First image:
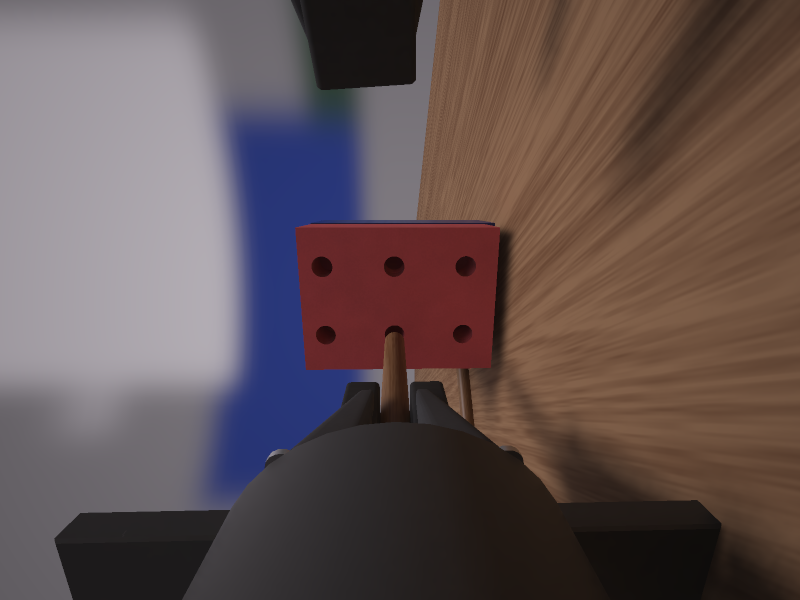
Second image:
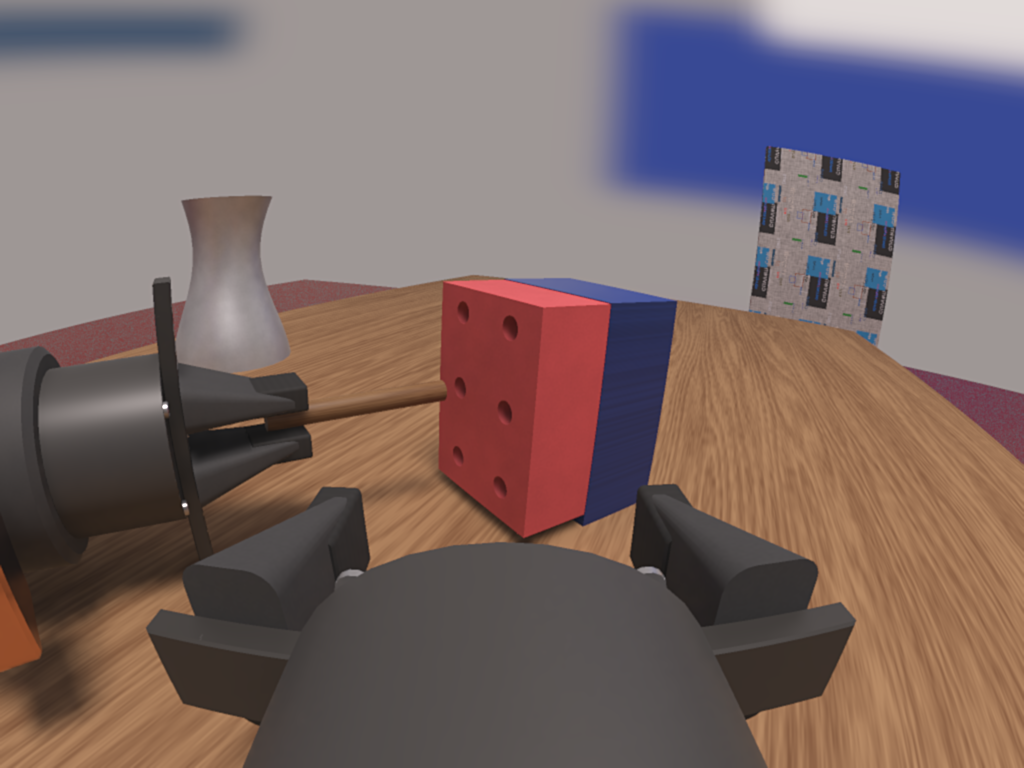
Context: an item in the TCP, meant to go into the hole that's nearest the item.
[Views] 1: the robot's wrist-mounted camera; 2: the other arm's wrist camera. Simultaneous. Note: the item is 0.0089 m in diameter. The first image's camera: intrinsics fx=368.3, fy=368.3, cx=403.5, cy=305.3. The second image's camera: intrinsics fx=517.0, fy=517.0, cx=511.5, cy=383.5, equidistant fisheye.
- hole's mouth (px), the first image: [394, 334]
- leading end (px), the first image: [394, 341]
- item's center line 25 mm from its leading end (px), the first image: [394, 364]
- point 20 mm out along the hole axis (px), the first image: [394, 350]
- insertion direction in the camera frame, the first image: [-0.03, -0.26, 0.96]
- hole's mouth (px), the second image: [460, 387]
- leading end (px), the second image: [441, 390]
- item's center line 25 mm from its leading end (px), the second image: [387, 399]
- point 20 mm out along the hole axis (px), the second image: [418, 394]
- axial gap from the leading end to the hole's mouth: 9 mm
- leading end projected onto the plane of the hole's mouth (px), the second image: [460, 387]
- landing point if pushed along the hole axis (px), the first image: [394, 334]
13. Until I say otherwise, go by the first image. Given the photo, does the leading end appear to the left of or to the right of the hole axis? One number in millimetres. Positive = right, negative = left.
0
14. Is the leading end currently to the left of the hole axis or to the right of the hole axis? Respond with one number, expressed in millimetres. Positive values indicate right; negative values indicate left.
0
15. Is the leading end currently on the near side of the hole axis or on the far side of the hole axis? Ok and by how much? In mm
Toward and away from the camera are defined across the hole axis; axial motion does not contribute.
0 mm
